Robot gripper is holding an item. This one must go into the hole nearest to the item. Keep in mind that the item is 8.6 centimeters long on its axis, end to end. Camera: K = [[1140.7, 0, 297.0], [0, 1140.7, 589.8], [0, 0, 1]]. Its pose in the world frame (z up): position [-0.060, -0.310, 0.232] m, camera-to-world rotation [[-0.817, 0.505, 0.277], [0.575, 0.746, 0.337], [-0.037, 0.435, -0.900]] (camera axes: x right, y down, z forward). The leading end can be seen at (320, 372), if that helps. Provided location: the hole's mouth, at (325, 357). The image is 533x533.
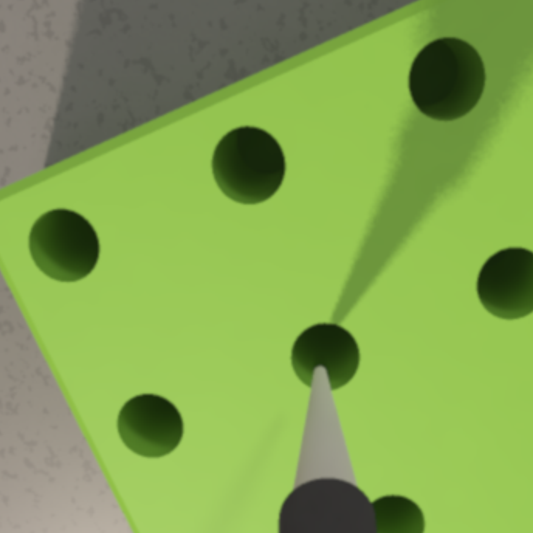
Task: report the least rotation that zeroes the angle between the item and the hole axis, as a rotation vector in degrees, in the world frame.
[8, -3, 0]
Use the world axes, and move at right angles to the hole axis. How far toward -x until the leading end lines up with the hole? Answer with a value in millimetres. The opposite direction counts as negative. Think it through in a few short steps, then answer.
Move to the right ≈ 0.7 mm, along [-0.82, 0.58, 0.00]
Move toward the bottom of the picture ≈ 0.0 mm, along [0.58, 0.82, 0.00]
x: 0.7 × -0.82 + 0.0 × 0.58 = -0.6 mm
Final answer: 0.6
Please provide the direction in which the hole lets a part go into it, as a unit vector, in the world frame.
[0.00, 0.00, -1.00]
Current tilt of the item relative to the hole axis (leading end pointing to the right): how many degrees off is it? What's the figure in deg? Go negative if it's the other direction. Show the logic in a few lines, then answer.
Leading end at (320, 372)
30 mm back along its center line: (324, 462)
If it were straight, that would be at (315, 433)
The difference has a component of 8.7 px to the right
At about 7.68 px/mm, that's 8.7 / 7.68 = 1.1 mm
Its tail end leans asin(1.1 / 30) = 2° that way, so its leading end points to the left
Final answer: -2
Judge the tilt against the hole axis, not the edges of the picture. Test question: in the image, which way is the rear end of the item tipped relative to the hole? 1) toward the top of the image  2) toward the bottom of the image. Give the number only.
2
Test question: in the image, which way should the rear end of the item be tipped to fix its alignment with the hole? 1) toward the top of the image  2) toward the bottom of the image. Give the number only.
1
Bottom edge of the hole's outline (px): (325, 391)
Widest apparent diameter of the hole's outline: 69 px
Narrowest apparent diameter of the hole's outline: 68 px
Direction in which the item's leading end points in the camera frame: [0.00, -0.55, 0.83]
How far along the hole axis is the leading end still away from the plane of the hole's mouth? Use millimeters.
Unclear from nearly end-on: probably 0 to 18 mm. A look from the side would help.
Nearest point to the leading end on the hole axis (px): (324, 372)
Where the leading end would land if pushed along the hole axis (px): (321, 357)
